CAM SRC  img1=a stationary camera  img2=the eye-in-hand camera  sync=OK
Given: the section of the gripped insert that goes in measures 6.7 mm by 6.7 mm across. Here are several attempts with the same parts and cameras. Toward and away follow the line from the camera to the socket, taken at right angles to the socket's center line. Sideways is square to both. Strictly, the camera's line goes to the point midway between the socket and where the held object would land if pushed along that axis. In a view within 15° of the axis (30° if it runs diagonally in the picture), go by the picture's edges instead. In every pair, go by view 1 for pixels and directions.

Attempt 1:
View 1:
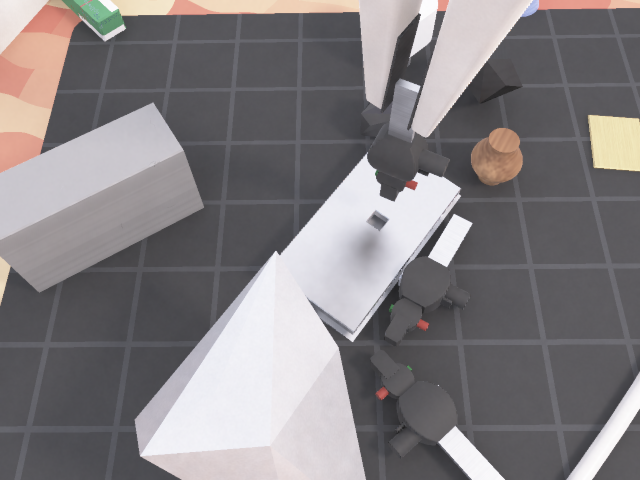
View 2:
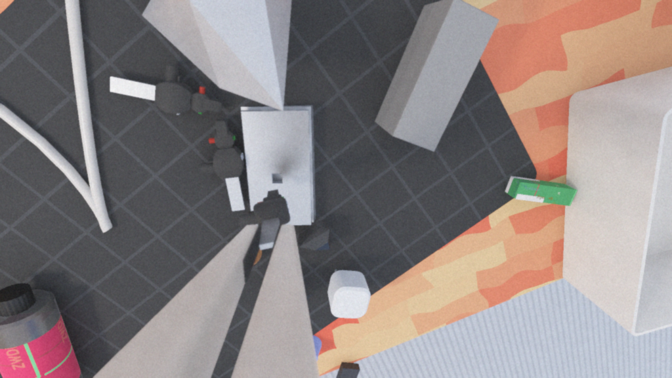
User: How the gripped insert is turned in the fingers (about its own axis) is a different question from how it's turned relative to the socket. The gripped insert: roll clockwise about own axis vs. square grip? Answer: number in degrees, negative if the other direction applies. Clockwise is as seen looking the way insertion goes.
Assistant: -10
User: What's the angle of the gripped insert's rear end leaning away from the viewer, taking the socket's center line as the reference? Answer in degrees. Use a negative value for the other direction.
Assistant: 2
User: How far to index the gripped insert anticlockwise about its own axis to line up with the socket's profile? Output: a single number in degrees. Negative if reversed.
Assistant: -10
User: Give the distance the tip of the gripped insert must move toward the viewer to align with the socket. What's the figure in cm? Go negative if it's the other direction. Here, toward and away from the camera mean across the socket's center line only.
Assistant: 0.4

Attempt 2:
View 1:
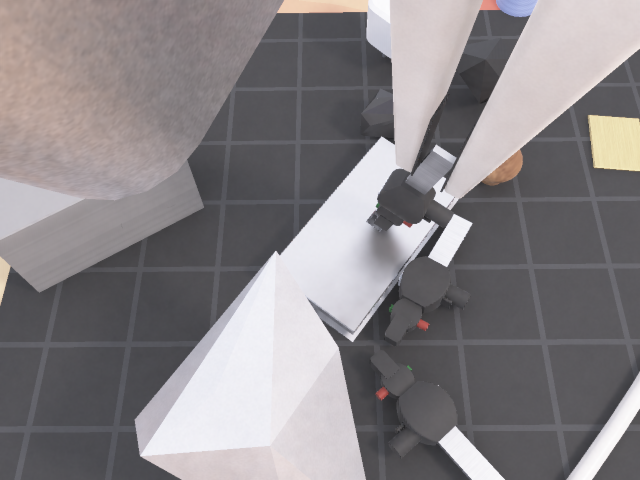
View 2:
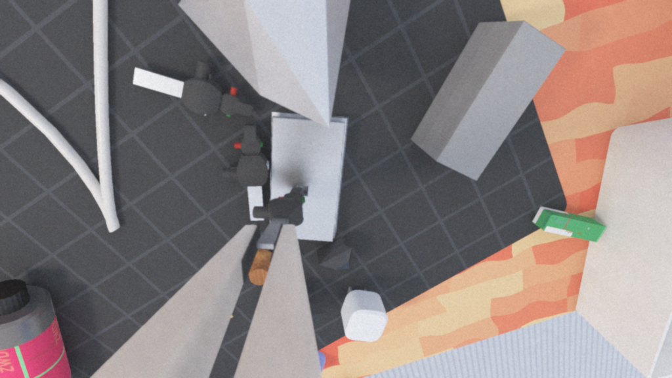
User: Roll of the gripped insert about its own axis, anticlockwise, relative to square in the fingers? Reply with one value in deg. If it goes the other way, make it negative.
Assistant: 2
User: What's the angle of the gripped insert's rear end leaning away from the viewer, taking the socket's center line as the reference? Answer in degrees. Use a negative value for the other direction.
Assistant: -1
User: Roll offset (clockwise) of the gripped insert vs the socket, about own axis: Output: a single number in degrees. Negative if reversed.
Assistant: -7
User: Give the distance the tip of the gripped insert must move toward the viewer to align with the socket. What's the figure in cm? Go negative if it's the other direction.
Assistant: -0.1
